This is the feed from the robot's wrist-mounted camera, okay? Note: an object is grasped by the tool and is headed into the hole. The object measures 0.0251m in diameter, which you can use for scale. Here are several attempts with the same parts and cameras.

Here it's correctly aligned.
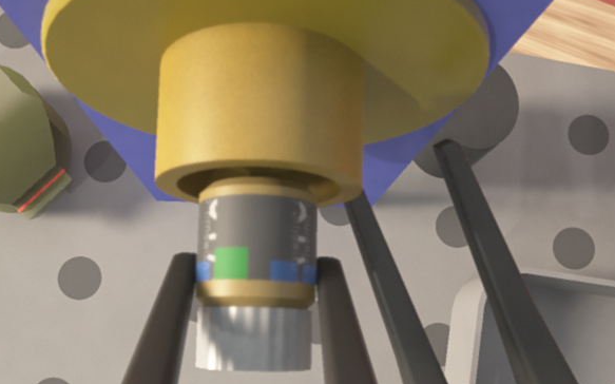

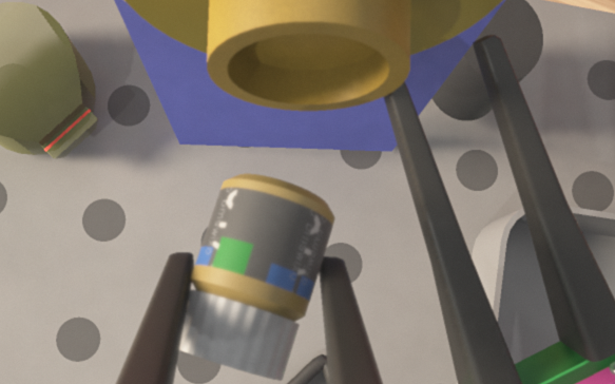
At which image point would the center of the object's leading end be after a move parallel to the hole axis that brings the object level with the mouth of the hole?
(284, 73)

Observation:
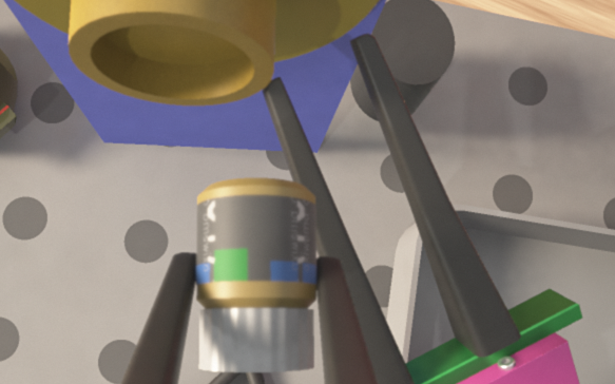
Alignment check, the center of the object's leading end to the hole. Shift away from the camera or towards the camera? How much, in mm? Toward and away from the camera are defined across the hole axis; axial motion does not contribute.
away, 2.2 mm
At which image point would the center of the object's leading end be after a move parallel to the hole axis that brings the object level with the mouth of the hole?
(260, 69)

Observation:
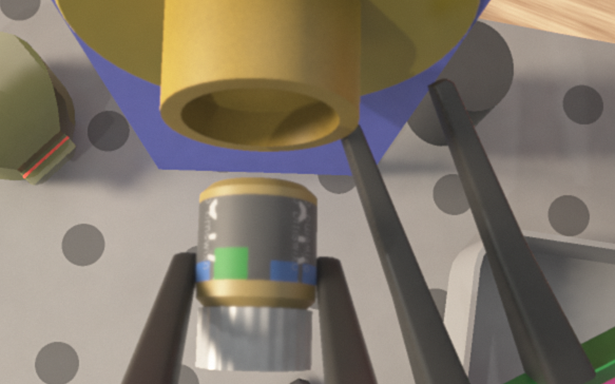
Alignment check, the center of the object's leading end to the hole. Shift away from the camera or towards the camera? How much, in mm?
away, 3.1 mm
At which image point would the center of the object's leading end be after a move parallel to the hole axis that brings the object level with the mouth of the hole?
(261, 115)

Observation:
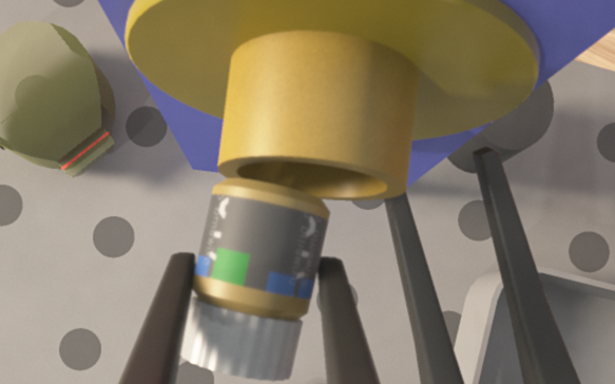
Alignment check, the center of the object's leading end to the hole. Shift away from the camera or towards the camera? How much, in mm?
away, 12.9 mm
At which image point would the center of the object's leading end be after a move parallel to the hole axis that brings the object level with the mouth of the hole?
(277, 164)

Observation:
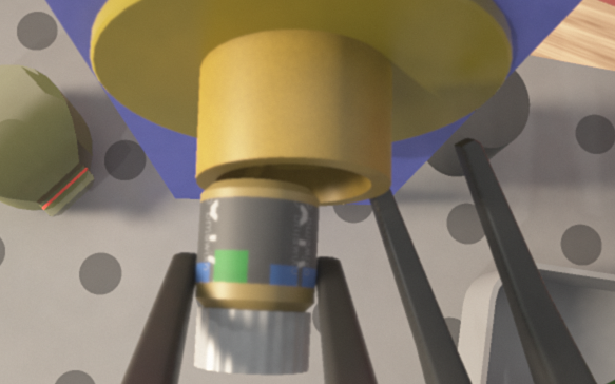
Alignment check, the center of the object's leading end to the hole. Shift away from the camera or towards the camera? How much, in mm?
away, 7.9 mm
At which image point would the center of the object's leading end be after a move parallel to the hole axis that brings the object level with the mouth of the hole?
(261, 175)

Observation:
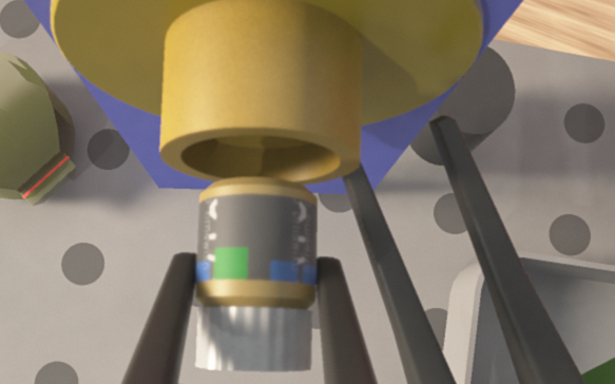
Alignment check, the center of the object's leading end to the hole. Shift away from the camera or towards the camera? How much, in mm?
away, 3.4 mm
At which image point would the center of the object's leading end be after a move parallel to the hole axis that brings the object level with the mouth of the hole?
(260, 157)

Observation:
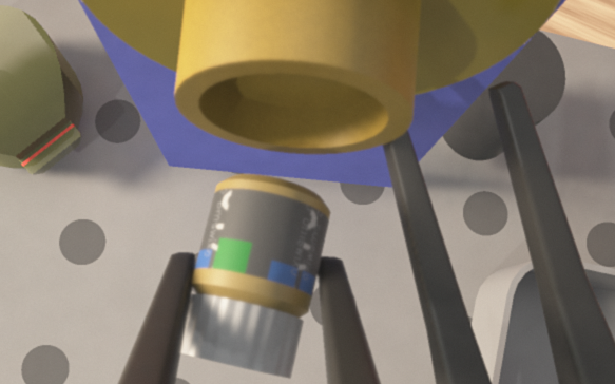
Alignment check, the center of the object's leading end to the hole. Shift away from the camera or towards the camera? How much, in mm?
towards, 17.8 mm
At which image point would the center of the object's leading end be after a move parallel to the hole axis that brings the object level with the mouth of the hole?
(279, 146)
